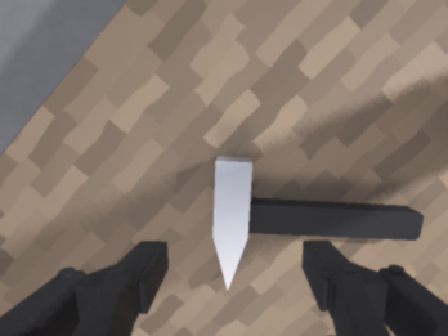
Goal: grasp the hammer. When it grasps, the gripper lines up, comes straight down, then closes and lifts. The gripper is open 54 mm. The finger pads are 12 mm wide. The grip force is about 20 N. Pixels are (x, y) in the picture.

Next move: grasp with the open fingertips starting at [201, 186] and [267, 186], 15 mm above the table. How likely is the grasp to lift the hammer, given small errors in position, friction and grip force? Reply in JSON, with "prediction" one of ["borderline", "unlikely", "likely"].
{"prediction": "likely"}
